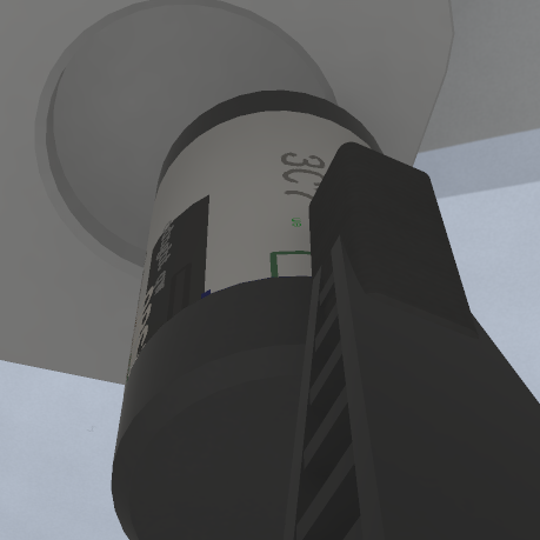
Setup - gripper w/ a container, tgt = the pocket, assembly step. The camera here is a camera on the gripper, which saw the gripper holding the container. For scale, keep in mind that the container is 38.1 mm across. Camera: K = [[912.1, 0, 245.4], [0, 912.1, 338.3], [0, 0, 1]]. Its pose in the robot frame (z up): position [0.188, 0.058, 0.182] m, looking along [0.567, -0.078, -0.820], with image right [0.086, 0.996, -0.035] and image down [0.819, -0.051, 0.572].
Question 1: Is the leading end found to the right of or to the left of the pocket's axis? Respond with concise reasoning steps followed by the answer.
Leading end at [273, 198], pocket at [189, 157]
Gap along the axis ≈ 1.8 mm
Pushed straight in, it lands at [273, 194]
Its miss has a component of 87.6 px right
Scale that way ≈ 6.11 px/mm
Offset = 87.6 / 6.11 = 14.3 mm
Answer: right
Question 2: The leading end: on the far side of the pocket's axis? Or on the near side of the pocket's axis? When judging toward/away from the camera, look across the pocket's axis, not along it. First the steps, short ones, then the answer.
Leading end at [273, 198], pocket at [189, 157]
Gap along the axis ≈ 1.8 mm
Pushed straight in, it lands at [273, 194]
Its miss has a component of 26.8 px to the far side
Scale that way ≈ 5.63 px/mm
Offset = 26.8 / 5.63 = 4.8 mm
Answer: far side
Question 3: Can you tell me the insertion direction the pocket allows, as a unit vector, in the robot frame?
[0.00, 0.00, -1.00]
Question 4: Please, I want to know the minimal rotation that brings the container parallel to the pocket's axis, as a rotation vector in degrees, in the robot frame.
[2, -1, 0]
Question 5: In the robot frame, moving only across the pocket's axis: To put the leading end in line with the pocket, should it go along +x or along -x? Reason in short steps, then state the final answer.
Move right ≈ -14.3 mm, along [0.20, 0.98, 0.00]
Move to the far side ≈ -4.8 mm, along [0.98, -0.20, 0.00]
x: -14.3 × 0.2 + -4.8 × 0.98 = -7.6 mm
Answer: -x
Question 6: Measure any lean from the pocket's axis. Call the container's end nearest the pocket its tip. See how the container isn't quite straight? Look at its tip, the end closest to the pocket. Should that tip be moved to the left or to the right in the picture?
Right
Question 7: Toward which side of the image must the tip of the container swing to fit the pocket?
Right
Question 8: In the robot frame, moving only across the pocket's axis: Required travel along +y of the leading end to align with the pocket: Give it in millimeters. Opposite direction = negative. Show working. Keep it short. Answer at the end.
Move right ≈ -14.3 mm, along [0.20, 0.98, 0.00]
Move to the far side ≈ -4.8 mm, along [0.98, -0.20, 0.00]
y: -14.3 × 0.98 + -4.8 × -0.2 = -13.1 mm
Answer: -13.1
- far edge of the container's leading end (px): [261, 286]
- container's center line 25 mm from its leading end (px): [279, 279]
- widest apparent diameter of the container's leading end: 208 px
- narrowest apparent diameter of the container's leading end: 187 px
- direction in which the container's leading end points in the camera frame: [-0.01, -0.58, 0.82]
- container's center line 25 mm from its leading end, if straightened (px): [272, 277]
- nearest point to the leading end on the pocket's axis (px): [188, 161]
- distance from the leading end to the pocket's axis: 15.1 mm
